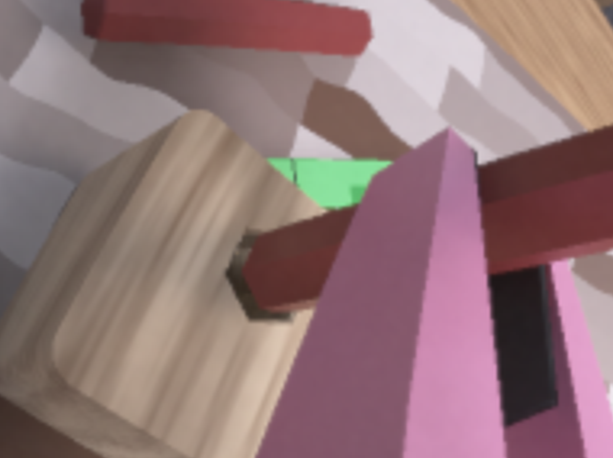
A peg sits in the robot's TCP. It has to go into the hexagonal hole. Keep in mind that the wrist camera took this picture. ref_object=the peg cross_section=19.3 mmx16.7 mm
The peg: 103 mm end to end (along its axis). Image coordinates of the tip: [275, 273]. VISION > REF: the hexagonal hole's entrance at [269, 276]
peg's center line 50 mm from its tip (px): [438, 232]
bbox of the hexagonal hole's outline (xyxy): [230, 232, 305, 319]
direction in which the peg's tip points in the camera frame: [-0.75, 0.18, 0.64]
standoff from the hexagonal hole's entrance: 3.9 mm
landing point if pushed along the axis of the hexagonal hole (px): [265, 276]
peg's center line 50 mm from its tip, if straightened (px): [437, 232]

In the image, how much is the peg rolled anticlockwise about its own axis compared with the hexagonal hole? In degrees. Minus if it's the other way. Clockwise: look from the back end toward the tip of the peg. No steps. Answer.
0.0

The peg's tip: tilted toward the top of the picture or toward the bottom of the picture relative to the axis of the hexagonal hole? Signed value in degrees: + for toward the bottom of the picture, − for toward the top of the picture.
0.0
